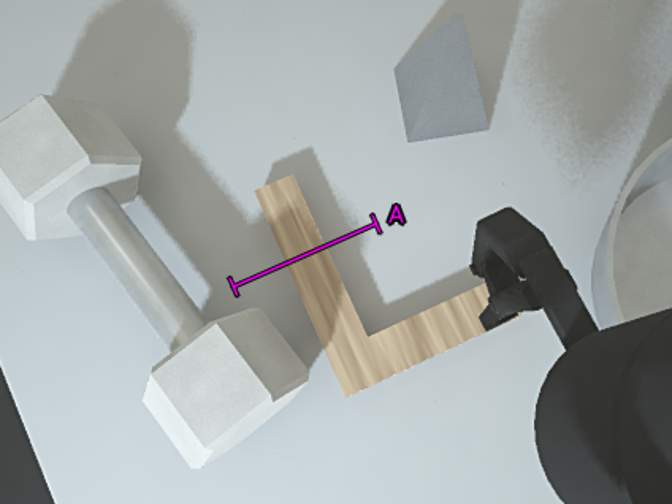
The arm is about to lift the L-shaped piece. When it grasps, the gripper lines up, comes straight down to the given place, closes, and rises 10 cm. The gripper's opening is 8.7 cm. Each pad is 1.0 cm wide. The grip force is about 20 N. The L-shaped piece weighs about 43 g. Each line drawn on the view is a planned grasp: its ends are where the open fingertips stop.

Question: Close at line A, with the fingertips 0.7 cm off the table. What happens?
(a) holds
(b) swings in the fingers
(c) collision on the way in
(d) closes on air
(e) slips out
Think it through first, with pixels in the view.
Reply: Open fingertips: (233, 286) and (376, 223)
Way in: clear.
The fingers overlap it by 0.7 cm from their tips.
Width at the pads: 2.3 cm
Once gripped, the pads press on it head-on.
Weight: about 43 g
Center of mass: (367, 300), 4.3 cm horizontally from the middle of where it's gripped
The pads can hold that.
Answer: a
